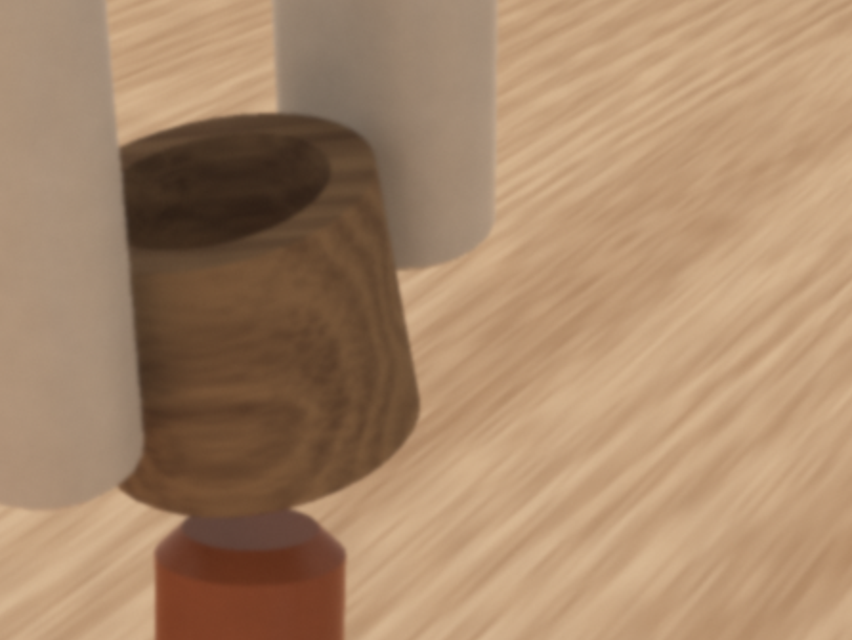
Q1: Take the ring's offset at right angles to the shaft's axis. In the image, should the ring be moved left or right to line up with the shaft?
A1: Left
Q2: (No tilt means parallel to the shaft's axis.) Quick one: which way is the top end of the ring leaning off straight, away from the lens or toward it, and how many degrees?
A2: Toward the lens, 13°
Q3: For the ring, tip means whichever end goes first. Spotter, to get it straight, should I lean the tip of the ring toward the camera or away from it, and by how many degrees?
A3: Toward the camera, 13°
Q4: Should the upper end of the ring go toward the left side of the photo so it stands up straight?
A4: No
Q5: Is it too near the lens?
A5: No
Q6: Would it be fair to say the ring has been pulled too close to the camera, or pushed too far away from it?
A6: pushed
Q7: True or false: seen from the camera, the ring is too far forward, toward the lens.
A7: False
